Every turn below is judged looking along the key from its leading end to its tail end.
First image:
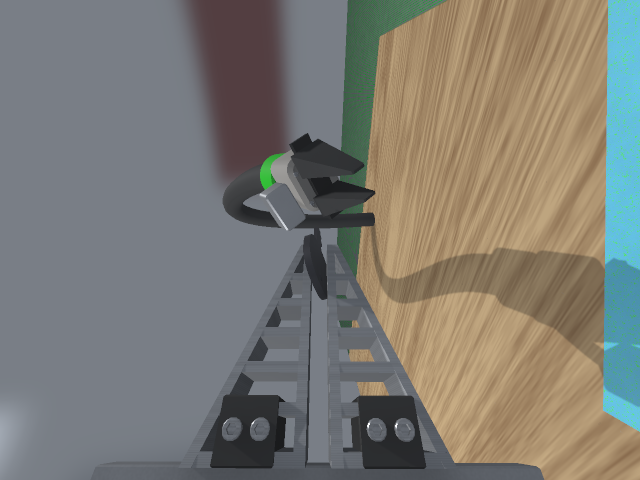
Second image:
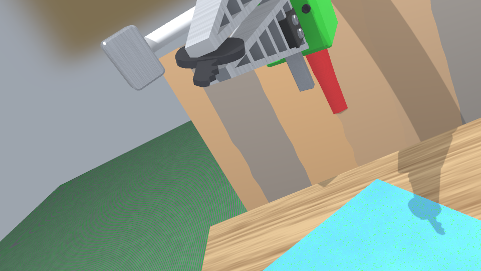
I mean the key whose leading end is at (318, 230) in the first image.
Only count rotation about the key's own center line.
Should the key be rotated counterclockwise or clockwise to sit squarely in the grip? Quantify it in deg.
20 degrees counterclockwise
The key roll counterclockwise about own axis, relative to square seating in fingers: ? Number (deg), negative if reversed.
-20
